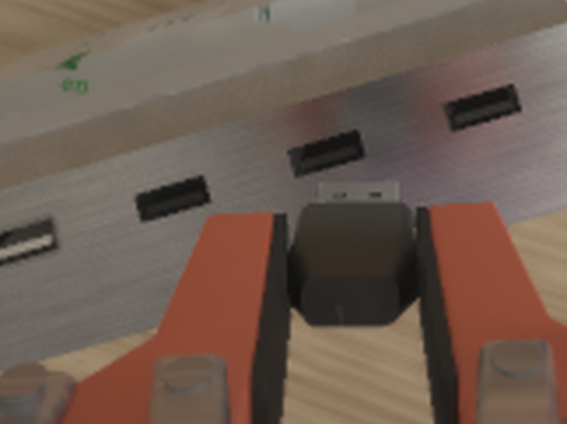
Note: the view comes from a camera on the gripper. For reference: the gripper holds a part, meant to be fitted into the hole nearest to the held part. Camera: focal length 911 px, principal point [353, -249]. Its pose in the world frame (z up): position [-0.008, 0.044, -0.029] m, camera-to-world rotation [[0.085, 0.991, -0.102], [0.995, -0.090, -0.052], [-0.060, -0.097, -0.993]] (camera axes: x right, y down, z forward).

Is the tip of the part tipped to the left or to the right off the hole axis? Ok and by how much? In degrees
Left, 1°

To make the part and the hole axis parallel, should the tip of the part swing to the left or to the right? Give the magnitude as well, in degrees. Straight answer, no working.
Right, 1°

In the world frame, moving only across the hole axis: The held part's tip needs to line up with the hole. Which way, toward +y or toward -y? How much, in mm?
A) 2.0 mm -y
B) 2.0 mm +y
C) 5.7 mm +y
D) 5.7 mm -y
D

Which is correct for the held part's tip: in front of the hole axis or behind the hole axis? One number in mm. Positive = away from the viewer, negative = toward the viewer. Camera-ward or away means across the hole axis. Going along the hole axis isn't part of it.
1.5

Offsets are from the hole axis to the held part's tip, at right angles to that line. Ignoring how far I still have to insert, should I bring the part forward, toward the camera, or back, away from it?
I should bring it forward.

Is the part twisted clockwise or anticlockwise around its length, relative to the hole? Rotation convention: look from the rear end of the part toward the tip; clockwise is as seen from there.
Clockwise

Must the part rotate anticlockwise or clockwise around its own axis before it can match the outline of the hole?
Anticlockwise

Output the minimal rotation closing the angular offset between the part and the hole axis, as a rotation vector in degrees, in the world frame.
[1, 0, 0]

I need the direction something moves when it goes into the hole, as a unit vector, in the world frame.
[0.00, 0.00, -1.00]

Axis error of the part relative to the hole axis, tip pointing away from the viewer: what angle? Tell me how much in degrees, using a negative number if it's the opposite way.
1
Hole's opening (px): [326, 153]
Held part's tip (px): [359, 196]
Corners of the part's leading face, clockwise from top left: [319, 182], [398, 180], [399, 211], [320, 213]
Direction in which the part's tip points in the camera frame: [0.04, 0.10, 0.99]
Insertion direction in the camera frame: [0.06, 0.10, 0.99]
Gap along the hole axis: 10.5 mm
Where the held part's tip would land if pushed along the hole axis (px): [362, 171]
